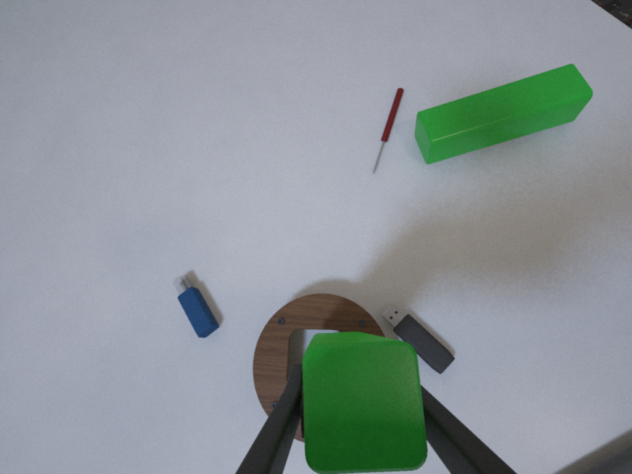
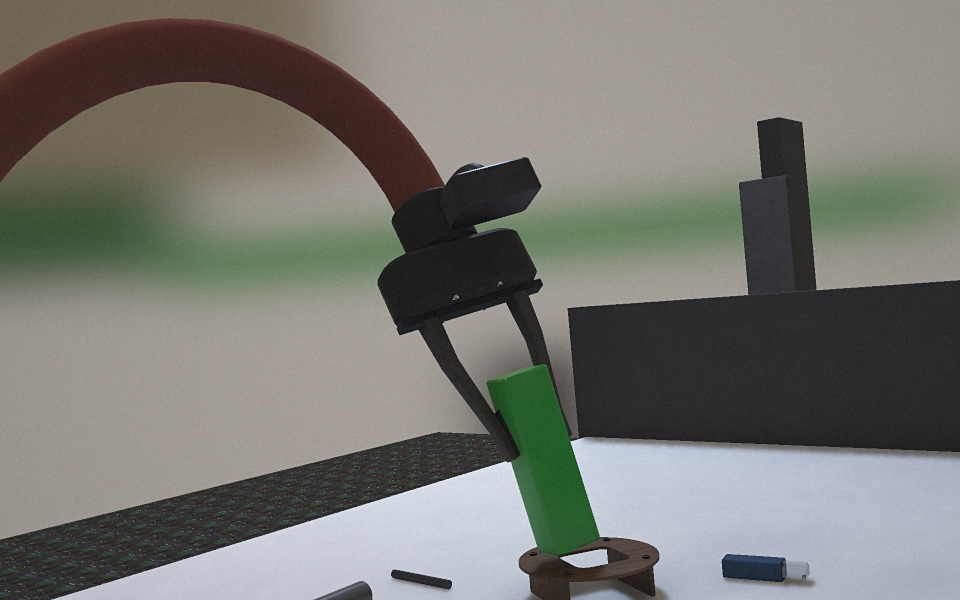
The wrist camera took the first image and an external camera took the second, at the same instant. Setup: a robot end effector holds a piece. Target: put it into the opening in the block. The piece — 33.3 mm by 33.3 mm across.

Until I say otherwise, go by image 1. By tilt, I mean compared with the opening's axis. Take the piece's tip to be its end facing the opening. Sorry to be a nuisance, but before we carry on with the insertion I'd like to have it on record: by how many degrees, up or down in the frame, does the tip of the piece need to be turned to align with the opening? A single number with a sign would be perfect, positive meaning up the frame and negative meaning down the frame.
-6°
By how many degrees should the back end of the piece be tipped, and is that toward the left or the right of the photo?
11°, toward the left.
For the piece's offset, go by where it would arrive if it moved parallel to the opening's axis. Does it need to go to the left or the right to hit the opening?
left
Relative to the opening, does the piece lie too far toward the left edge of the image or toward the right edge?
It lies too far toward the right edge.
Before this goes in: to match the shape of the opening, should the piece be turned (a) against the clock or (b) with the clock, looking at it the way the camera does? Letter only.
b
